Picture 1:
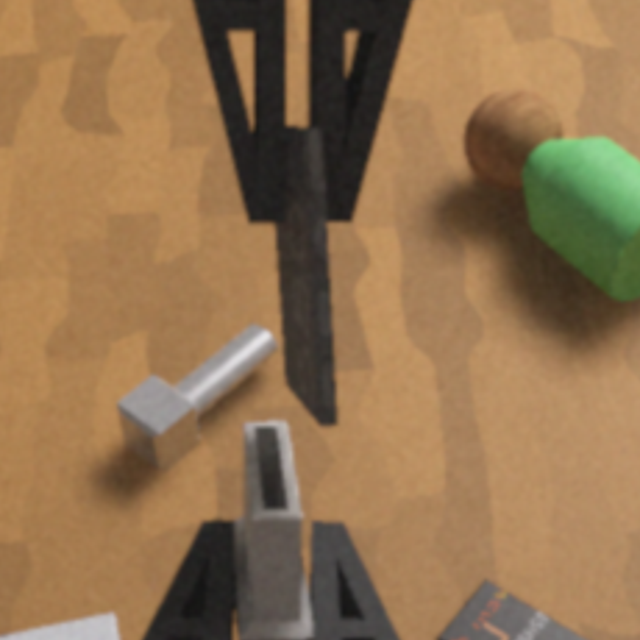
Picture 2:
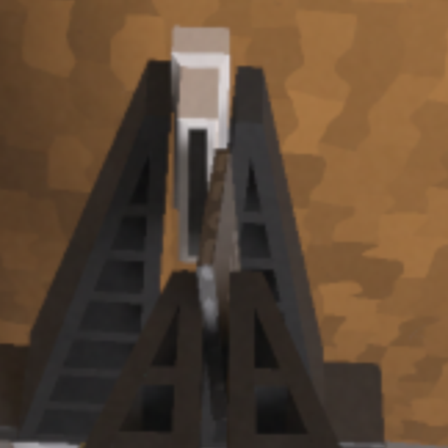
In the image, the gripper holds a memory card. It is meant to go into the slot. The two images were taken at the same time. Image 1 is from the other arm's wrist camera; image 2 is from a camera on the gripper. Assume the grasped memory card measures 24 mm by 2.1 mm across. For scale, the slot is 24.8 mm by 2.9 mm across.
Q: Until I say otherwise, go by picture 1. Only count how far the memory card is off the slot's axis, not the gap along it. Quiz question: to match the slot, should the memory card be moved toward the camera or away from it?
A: Toward it
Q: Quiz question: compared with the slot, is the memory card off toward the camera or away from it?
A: Away from it
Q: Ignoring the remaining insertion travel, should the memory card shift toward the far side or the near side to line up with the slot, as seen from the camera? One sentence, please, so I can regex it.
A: It should shift toward the near side.
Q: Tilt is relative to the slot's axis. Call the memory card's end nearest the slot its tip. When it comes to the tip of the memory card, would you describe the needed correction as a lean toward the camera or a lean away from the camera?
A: Away
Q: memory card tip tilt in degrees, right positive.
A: 4
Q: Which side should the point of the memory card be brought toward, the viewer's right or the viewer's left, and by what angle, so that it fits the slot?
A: The viewer's left, 4°
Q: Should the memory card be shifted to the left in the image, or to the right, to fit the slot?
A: It should be shifted to the left.
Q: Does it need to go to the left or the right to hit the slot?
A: left
